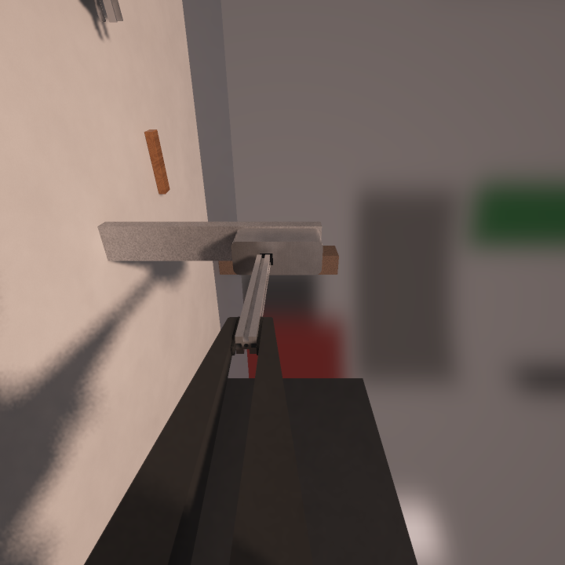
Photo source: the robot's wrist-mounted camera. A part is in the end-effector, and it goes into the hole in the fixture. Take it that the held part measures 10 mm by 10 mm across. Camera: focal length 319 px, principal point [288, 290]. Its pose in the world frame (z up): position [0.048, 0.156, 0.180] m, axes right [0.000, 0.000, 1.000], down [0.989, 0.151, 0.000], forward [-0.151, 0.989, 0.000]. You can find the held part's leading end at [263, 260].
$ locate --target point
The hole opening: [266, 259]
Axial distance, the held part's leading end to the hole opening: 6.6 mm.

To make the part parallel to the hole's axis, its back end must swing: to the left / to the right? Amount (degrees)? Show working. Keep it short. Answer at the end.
Tip at [263, 260]
50 mm back along its center line: [257, 289]
If it were straight, that would be at [258, 293]
The difference has a component of 1.3 px to the left
At about 1.57 px/mm, that's 1.3 / 1.57 = 0.8 mm
Its back end leans asin(0.8 / 50) = 1° that way, so its tip points to the right
Final answer: right, 1 degree
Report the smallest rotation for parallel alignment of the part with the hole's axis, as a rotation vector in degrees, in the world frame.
[0, 0, 3]
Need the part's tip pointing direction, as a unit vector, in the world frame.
[-0.58, 0.82, 0.01]
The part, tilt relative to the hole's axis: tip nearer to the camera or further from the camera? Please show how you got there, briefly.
If it were straight, the part would be seen about 25° from end-on
It's seen about 22° from end-on
Its back end leans 25 - 22 = 3° nearer to the camera, so its tip points further from the camera
Final answer: further
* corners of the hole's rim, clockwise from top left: [259, 253], [272, 253], [273, 265], [260, 265]
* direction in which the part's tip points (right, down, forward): [0.01, -0.45, 0.89]
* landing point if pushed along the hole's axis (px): [264, 257]
